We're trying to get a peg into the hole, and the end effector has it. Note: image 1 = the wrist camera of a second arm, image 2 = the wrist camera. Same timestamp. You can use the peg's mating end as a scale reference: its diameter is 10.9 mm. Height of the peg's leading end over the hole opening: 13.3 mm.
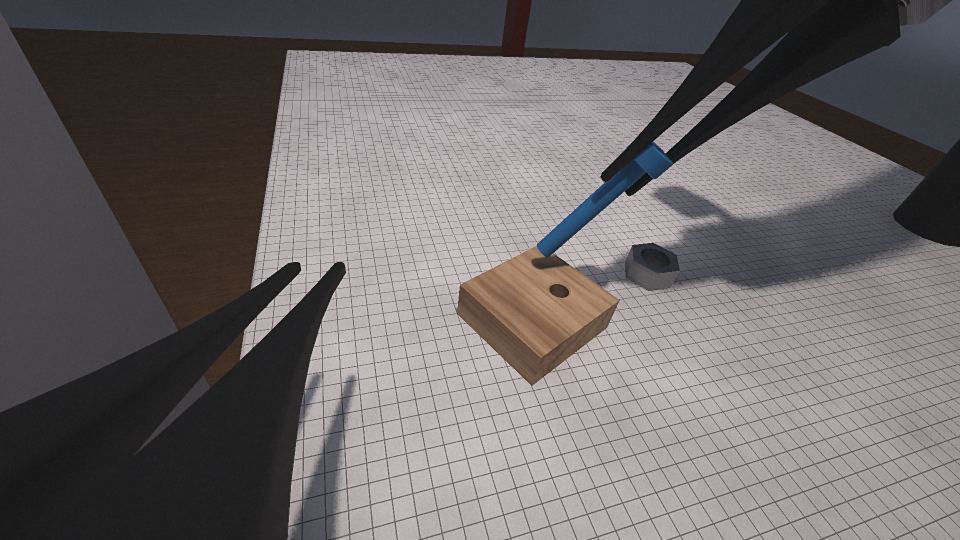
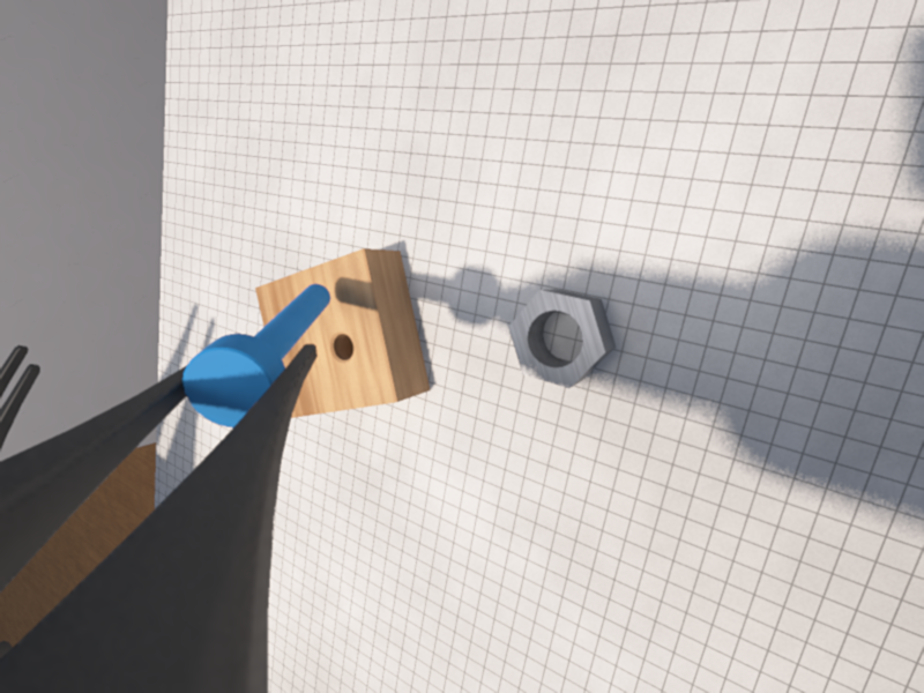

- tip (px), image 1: (543, 250)
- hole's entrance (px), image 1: (559, 289)
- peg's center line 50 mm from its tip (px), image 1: (606, 194)
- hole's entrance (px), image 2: (341, 347)
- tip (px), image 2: (317, 296)
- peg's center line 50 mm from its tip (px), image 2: (275, 340)
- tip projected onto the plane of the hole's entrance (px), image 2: (340, 295)
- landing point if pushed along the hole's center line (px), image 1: (539, 266)

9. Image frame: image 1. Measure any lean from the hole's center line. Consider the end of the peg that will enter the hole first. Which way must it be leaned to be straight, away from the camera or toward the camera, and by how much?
Away from the camera, 11°

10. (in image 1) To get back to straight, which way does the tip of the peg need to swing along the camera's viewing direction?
Away from the camera

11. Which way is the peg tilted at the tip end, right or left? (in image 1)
Left

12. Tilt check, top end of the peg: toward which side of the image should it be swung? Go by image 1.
Left

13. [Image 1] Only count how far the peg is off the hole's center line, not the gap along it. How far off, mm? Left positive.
15.9 mm

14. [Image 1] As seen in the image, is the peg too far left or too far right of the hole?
Too far left

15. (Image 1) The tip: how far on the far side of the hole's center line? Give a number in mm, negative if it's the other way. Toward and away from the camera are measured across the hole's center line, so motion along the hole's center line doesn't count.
15.9

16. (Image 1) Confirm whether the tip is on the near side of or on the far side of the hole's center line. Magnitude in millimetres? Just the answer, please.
far side, 15.9 mm
